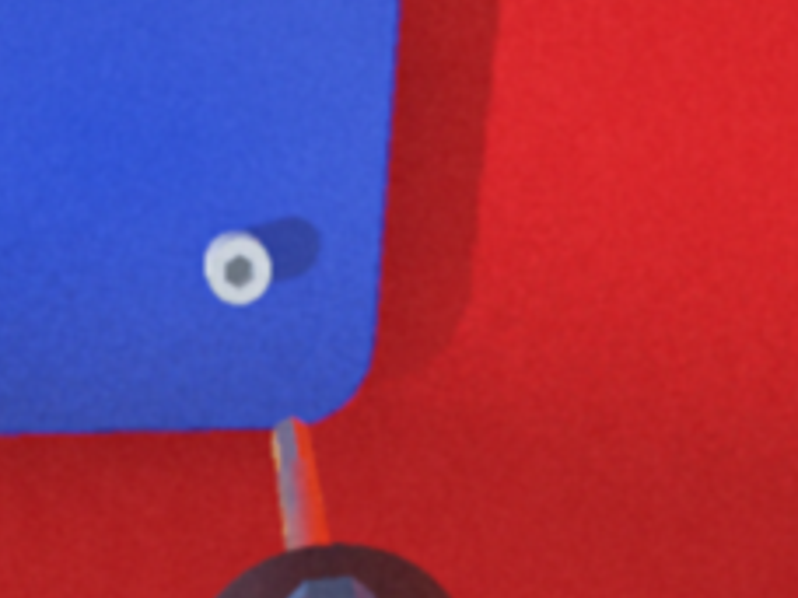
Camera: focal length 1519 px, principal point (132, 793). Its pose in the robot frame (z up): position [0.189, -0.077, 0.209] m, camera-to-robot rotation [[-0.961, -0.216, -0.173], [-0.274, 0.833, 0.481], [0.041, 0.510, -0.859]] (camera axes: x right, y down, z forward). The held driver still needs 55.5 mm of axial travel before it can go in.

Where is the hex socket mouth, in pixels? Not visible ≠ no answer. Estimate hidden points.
(239, 271)

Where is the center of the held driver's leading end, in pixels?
(290, 433)

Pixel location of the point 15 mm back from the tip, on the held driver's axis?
(301, 502)

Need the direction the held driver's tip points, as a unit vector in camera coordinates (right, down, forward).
[0.02, -0.58, 0.82]

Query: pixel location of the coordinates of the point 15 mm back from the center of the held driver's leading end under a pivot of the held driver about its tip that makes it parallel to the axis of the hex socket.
(313, 488)

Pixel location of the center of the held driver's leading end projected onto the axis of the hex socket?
(300, 401)

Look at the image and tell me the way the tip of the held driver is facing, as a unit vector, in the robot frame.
[-0.04, -0.10, -0.99]

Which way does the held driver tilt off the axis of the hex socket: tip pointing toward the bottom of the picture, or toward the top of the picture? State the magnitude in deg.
5° up

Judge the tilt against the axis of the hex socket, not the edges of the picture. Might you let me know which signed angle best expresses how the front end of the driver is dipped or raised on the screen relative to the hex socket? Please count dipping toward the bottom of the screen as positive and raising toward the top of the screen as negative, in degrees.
-5°

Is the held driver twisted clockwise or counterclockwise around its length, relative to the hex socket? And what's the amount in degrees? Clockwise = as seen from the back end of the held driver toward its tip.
Unclear from this view: probably between 9° clockwise and 20° counterclockwise. I'd look again from closer, or from another side.

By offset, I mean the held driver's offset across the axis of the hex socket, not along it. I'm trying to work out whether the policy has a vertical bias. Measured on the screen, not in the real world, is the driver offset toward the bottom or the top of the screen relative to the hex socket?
Bottom

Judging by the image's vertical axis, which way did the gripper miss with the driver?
Down

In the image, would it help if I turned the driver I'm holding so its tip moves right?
No

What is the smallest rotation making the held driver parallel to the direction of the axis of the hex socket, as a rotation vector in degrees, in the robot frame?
[6, -2, 0]
